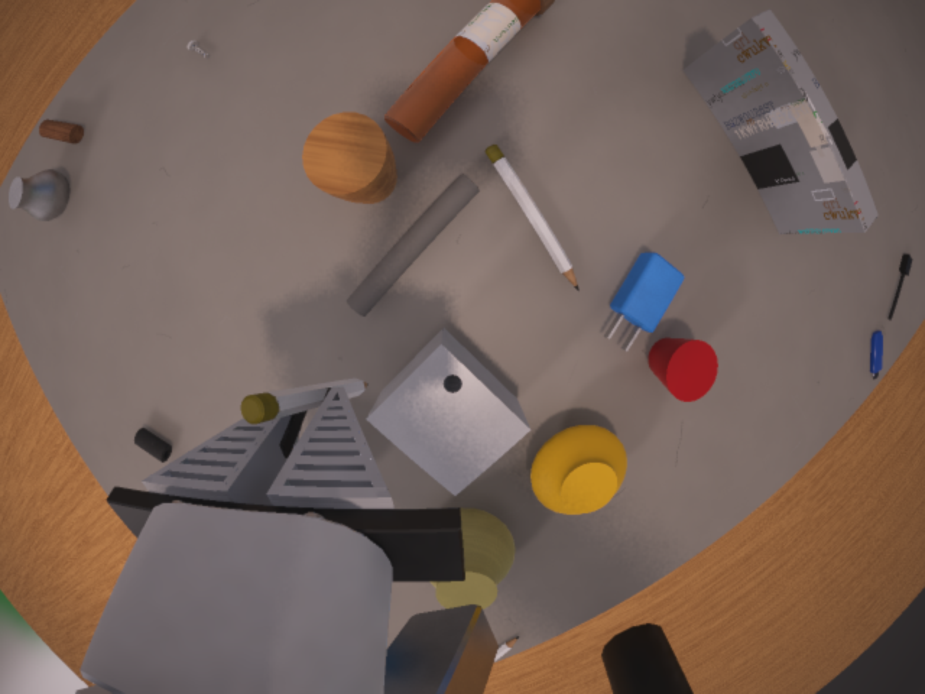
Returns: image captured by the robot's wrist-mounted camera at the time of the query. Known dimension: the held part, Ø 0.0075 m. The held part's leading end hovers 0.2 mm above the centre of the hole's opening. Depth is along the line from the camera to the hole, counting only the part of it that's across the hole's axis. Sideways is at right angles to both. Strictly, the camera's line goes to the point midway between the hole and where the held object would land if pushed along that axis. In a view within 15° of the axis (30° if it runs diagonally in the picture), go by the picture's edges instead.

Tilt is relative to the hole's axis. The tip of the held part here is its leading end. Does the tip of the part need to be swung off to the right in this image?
No.

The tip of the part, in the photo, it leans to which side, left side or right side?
right

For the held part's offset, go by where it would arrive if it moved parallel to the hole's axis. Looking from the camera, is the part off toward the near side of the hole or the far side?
Far side

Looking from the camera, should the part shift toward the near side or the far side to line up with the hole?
Near side

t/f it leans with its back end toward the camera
true

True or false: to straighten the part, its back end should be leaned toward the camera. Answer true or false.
false
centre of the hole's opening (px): [452, 383]
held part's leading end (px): [367, 384]
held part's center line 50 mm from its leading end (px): [317, 395]
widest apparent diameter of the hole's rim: 19 px
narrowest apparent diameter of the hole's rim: 18 px
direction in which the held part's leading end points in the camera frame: [0.15, 0.02, 0.99]
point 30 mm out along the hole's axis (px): [452, 407]
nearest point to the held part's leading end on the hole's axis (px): [452, 384]
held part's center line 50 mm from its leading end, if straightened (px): [337, 427]
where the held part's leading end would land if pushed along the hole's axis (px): [367, 384]
